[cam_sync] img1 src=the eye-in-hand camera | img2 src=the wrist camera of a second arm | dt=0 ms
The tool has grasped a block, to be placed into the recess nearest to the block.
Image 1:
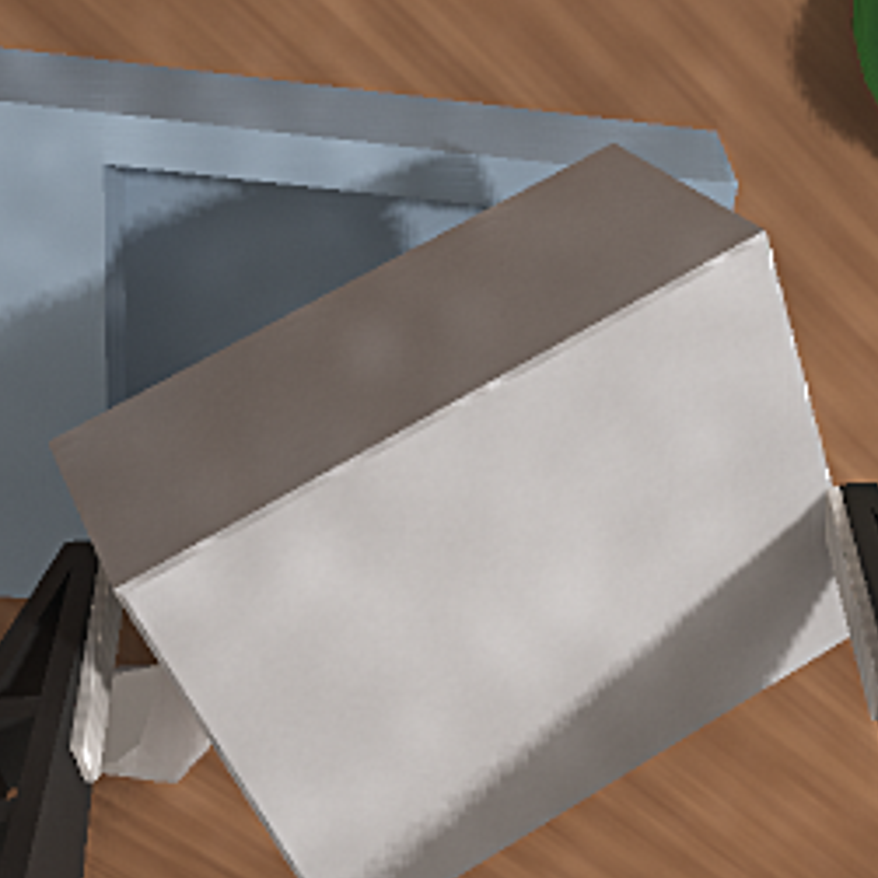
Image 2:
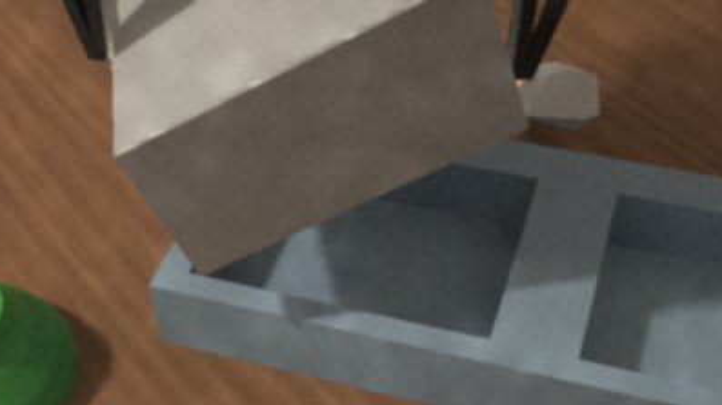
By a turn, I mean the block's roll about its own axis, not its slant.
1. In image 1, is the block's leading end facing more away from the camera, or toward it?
away
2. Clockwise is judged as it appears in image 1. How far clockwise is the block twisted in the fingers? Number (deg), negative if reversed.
-16.3
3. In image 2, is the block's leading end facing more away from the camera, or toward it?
away
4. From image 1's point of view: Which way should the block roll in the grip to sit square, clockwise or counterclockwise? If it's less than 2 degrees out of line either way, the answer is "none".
clockwise
